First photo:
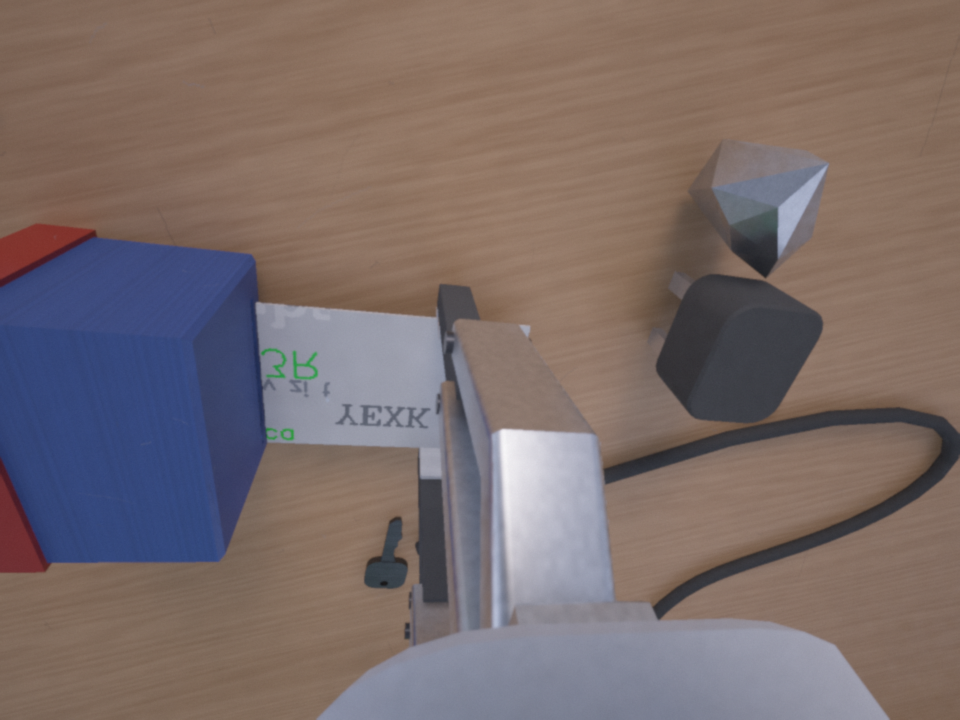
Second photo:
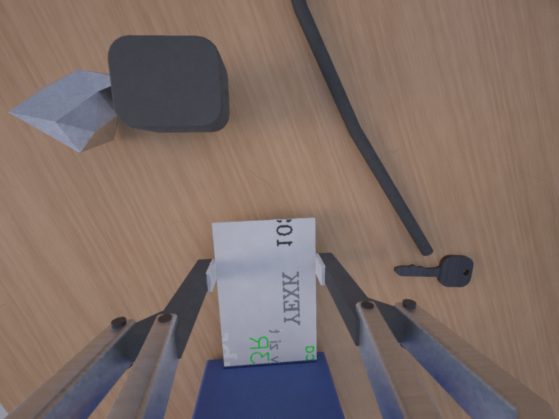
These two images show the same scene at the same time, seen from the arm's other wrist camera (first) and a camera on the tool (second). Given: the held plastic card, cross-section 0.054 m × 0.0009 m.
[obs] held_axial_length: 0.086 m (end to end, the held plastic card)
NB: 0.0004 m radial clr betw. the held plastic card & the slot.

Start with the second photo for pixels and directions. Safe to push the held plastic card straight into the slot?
Yes. It's lined up and straight, so push it straight in.
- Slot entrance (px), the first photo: (257, 377)
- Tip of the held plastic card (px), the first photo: (261, 378)
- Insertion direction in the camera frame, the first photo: [-0.98, -0.07, -0.19]
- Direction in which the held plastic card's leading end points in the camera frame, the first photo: [-0.98, -0.07, -0.18]
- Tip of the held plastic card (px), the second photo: (270, 362)
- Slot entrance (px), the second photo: (270, 364)
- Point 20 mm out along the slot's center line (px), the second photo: (269, 333)
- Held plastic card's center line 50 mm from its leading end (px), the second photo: (267, 283)
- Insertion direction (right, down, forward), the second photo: [0.03, 0.98, 0.20]
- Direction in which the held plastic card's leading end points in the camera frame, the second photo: [0.04, 0.98, 0.20]
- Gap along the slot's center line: 0.0013 m
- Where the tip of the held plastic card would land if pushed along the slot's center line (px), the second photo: (270, 364)
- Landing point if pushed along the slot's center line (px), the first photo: (257, 377)
